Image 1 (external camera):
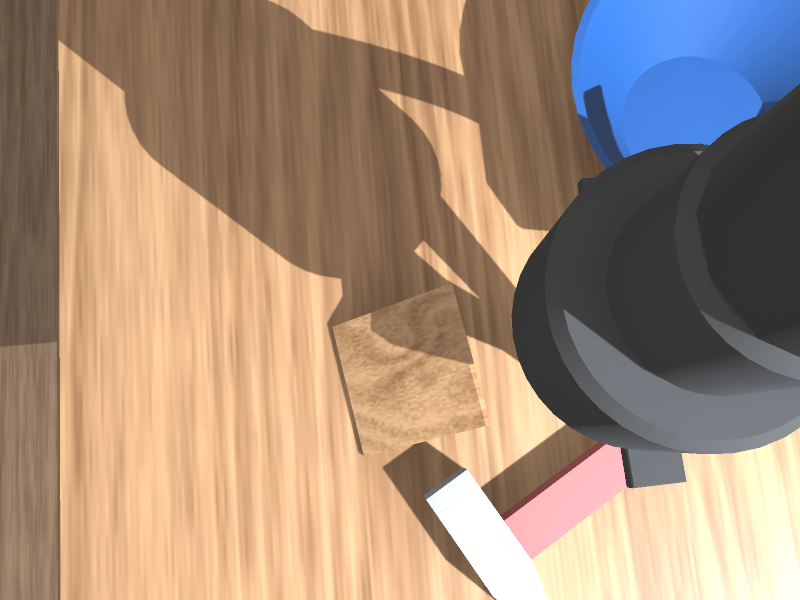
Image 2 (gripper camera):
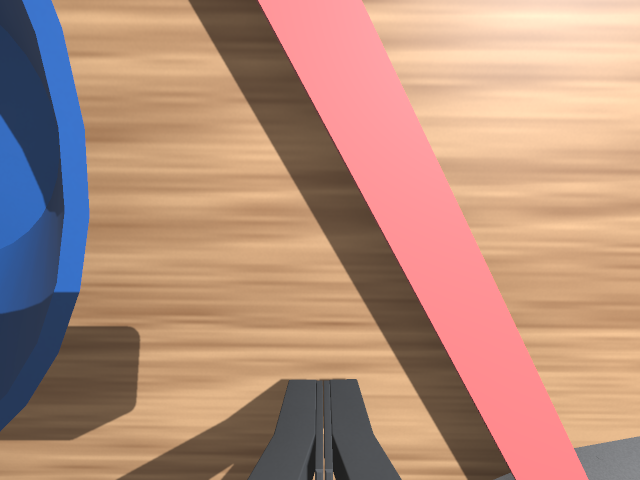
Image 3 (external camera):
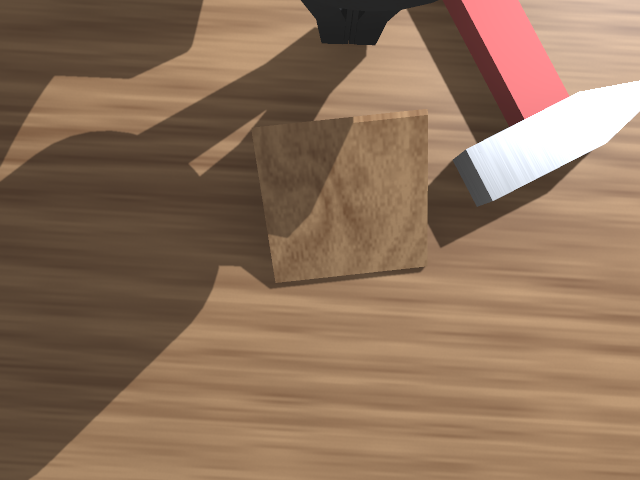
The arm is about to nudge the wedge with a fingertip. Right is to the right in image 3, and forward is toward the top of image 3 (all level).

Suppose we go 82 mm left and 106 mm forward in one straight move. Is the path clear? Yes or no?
No
